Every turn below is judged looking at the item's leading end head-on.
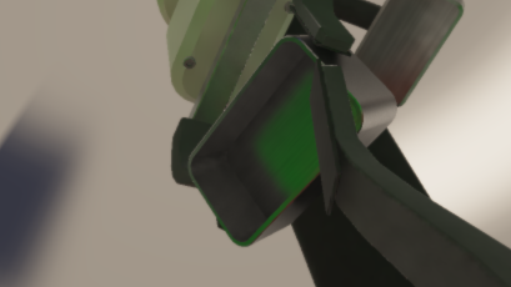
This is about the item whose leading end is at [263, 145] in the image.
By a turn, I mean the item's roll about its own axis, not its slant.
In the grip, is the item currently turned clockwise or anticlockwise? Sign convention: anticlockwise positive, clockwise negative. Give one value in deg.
-12.1
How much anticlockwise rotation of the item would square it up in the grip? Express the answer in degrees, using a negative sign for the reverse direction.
12.1
